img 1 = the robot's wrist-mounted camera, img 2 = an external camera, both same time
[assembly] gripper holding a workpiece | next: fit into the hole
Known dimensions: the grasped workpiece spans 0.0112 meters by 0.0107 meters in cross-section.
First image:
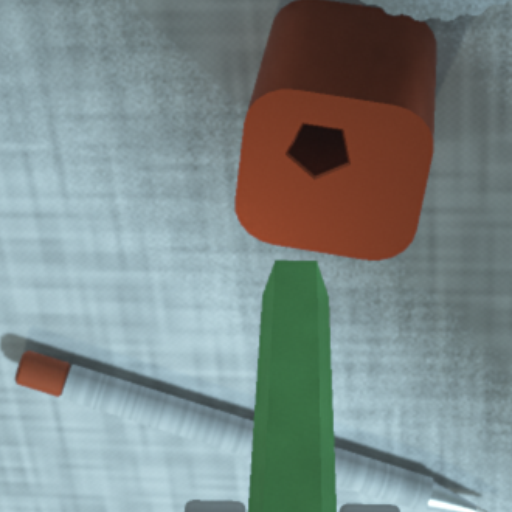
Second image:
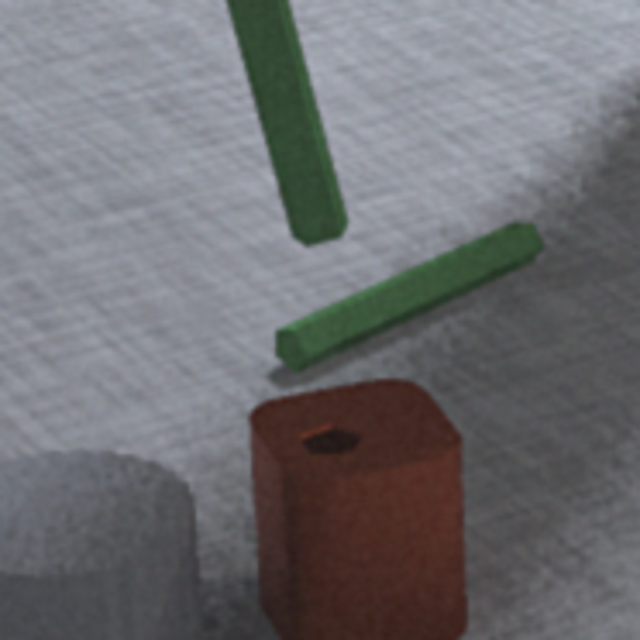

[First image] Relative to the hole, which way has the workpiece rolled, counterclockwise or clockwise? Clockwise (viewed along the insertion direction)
Counterclockwise
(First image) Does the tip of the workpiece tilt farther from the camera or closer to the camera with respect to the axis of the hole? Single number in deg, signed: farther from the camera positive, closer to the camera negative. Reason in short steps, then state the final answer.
If it were straight, the workpiece would be seen about 37° from end-on
It's seen about 27° from end-on
Its back end leans 37 - 27 = 10° closer to the camera, so its tip points farther from the camera
Final answer: 10
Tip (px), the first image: x=295, y=286
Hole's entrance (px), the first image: x=319, y=150
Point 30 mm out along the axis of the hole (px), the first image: x=303, y=236
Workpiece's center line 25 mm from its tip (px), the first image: x=294, y=361
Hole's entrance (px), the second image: x=331, y=440
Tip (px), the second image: x=321, y=233
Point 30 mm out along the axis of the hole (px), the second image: x=324, y=302
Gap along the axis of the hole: 44.6 mm
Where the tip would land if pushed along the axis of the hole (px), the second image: x=332, y=439
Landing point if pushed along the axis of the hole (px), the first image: x=319, y=151
